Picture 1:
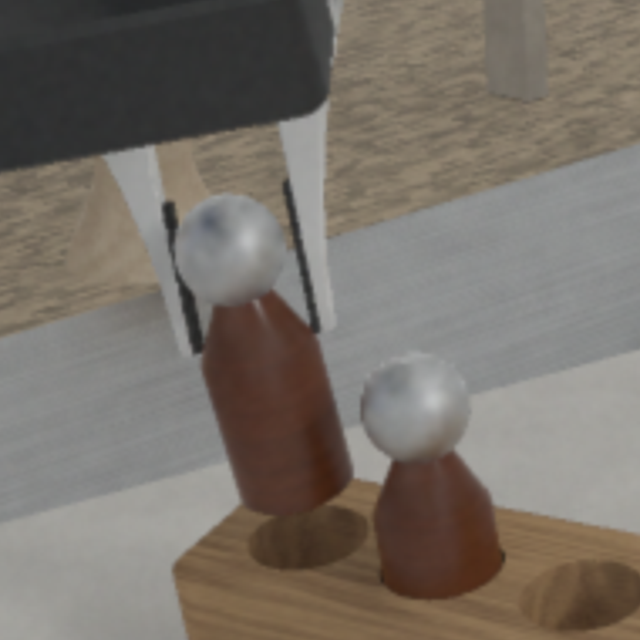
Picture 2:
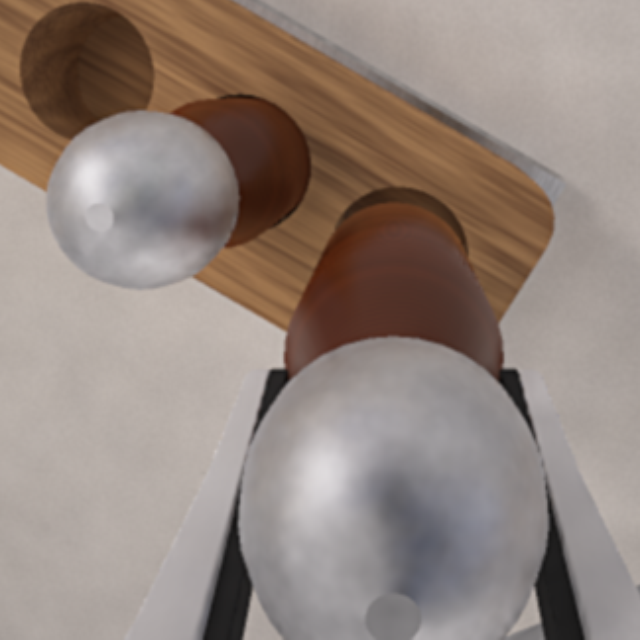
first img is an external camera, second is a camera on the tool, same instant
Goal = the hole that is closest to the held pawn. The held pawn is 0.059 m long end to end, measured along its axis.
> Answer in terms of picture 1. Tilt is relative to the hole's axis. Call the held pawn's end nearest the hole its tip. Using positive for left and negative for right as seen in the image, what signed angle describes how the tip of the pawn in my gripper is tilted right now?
-4°
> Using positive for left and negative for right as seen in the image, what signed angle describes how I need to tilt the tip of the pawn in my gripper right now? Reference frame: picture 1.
4°
